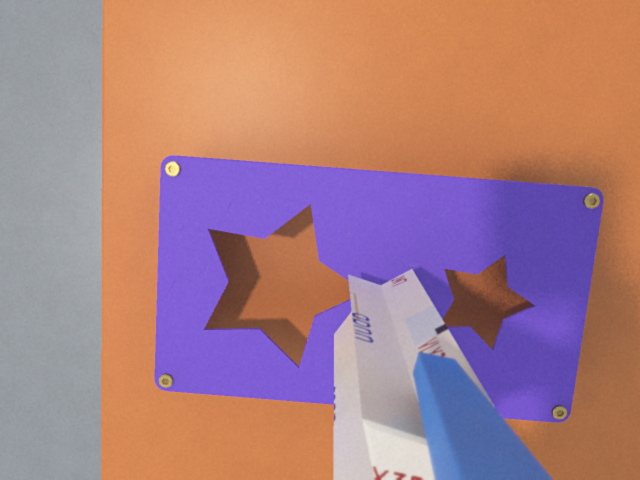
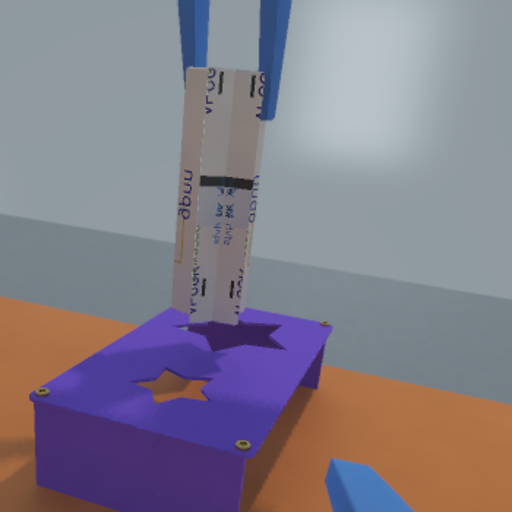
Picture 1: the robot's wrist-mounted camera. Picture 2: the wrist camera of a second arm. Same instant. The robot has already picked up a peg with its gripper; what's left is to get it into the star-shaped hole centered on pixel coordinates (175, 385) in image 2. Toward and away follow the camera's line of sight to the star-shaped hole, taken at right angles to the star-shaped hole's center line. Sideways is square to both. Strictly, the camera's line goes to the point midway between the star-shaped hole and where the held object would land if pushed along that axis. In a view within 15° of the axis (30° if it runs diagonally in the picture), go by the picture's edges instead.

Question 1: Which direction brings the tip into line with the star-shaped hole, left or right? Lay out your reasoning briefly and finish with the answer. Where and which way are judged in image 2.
Tip at (209, 314), star-shaped hole at (175, 385)
Gap along the axis ≈ 22.6 mm
Pushed straight in, it lands at (205, 354)
Its miss has a component of 28.0 px right
Scale that way ≈ 1.98 px/mm
Offset = 28.0 / 1.98 = 14.1 mm
Final answer: left
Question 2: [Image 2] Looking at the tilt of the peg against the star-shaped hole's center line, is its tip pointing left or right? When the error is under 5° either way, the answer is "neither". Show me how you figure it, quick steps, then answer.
Tip at (209, 314)
50 mm back along its center line: (218, 218)
If it were straight, that would be at (218, 218)
The difference has a component of 0.0 px left
At about 2.03 px/mm, that's 0.0 / 2.03 = 0.0 mm
Its tail end leans asin(0.0 / 50) = 0° that way
Final answer: neither
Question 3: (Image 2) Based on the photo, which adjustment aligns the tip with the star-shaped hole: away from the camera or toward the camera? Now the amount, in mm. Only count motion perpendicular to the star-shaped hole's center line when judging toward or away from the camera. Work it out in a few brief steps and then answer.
Image 2: tip at (209, 314), star-shaped hole at (175, 385)
Image 1: tip at (383, 313), star-shaped hole at (483, 302)
Let g be the gap along the axis, d the offset away from image 2's camera, and s the offset to the right in image 2
s ≈ 14.1 mm
In image 2 it looks 38.1 mm out along the axis: 0.91 g + 0.42 d - 0.01 s = 38.1
In image 1 it looks -31.2 mm across the axis (right is positive): -0.89 d + 0.45 s = -31.2
Solving: g = 22.6 mm, d = 42.2 mm
Final answer: 42.2 mm toward
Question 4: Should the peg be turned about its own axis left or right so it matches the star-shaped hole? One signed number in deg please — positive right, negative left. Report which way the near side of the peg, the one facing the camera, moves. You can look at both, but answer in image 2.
+8
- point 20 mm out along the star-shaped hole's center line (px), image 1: (496, 316)
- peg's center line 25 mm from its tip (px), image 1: (389, 335)
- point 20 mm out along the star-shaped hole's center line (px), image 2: (177, 346)
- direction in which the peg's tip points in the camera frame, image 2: [-0.09, 0.92, 0.39]
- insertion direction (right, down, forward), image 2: [-0.09, 0.92, 0.39]
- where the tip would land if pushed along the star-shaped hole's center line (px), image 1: (378, 297)
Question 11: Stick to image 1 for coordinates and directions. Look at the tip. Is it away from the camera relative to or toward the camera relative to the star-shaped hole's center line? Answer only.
toward
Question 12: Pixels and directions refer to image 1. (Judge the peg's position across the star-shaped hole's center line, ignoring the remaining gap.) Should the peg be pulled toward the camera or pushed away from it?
pushed
